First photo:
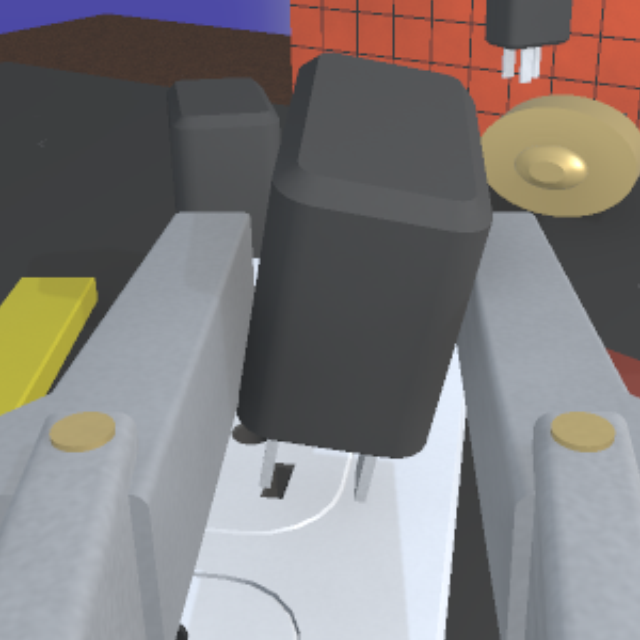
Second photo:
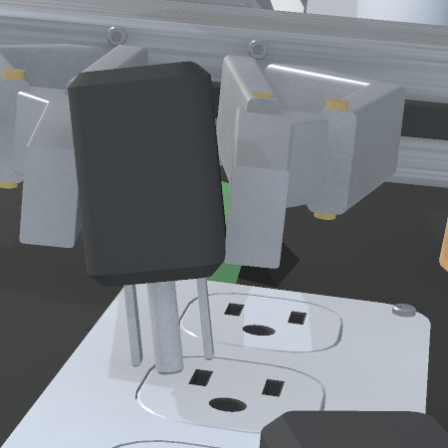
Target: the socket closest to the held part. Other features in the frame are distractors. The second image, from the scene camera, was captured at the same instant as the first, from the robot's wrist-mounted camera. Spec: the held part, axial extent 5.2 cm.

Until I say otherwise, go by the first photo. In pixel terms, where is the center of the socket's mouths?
(242, 455)
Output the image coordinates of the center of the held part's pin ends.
(316, 452)
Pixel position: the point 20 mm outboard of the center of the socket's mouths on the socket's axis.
(235, 331)
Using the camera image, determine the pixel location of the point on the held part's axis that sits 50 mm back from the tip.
(386, 131)
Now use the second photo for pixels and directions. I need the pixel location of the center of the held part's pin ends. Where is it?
(172, 365)
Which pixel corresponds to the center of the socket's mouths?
(232, 392)
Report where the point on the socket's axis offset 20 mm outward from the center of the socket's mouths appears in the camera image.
(243, 280)
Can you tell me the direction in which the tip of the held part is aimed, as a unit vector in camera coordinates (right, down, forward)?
[0.10, 0.99, 0.04]
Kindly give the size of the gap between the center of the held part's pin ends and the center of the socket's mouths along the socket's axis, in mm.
2.6 mm
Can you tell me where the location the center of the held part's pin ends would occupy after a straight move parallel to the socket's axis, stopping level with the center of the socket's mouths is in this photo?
(170, 380)
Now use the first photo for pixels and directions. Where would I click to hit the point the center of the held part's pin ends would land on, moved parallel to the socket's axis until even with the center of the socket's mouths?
(316, 468)
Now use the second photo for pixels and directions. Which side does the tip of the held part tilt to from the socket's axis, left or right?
right
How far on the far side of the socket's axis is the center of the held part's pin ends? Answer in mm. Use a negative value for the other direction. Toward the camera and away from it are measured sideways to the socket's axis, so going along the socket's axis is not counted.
3.1
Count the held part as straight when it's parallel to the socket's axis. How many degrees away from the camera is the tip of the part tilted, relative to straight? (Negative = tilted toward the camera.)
-9°
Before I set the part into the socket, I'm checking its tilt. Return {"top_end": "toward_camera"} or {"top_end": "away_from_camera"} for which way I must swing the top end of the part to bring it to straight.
{"top_end": "toward_camera"}
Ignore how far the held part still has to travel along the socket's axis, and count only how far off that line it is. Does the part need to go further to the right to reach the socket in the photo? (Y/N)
Y
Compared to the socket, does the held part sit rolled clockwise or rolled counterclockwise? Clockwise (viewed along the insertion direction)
counterclockwise
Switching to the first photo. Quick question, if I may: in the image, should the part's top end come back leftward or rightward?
It should come back 10° leftward.
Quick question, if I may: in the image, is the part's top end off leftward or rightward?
It is off 10° rightward.
